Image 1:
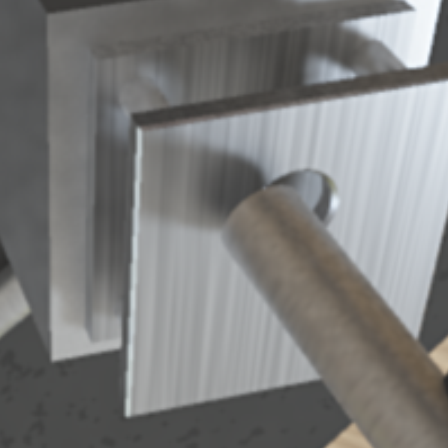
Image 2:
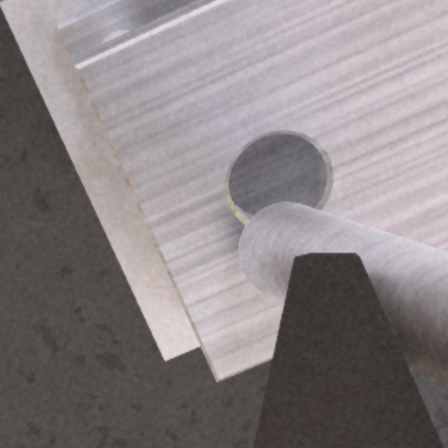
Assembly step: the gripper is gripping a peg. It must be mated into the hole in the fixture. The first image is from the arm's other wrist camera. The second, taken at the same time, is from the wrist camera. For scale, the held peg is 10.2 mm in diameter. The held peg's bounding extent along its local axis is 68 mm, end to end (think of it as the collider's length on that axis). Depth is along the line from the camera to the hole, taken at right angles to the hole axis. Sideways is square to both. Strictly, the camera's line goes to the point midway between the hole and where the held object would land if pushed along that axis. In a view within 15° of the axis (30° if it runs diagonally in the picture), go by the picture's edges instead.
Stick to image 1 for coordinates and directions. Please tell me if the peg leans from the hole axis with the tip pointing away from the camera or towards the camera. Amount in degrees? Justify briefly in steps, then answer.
If it were straight, the peg would be seen about 42° from end-on
It's seen about 56° from end-on
Its tail end leans 56 - 42 = 14° away from the camera, so its tip points towards the camera
So: 14 degrees towards
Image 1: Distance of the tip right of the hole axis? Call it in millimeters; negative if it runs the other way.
-3.5
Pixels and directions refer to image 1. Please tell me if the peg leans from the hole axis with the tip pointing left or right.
Left
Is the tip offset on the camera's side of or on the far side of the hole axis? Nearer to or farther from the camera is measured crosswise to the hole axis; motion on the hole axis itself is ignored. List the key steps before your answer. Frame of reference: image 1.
Image 1: tip at (260, 219), hole at (292, 211)
Image 2: tip at (284, 249), hole at (279, 182)
Let g be the gap along the axis, d the offset away from image 1's camera, and s the offset to the right in image 1
s ≈ -3.5 mm
In image 1 it looks -1.4 mm out along the axis: 0.68 g + 0.74 d + 0.01 s = -1.4
In image 2 it looks -3.5 mm across the axis (right is positive): 0.92 d - 0.38 s = -3.5
Solving: g = 3.7 mm, d = -5.2 mm
So: Camera's side
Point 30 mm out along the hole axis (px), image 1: (408, 371)
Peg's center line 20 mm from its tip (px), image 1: (355, 342)
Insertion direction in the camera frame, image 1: [-0.23, -0.66, 0.71]
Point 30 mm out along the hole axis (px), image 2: (356, 293)
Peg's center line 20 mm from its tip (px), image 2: (357, 279)
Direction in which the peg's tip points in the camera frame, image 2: [-0.09, -0.15, 0.98]
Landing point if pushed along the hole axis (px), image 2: (276, 236)
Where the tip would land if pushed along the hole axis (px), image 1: (248, 202)
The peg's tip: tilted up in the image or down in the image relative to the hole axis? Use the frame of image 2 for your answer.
Down
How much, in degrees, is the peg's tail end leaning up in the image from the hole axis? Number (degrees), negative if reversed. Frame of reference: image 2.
14
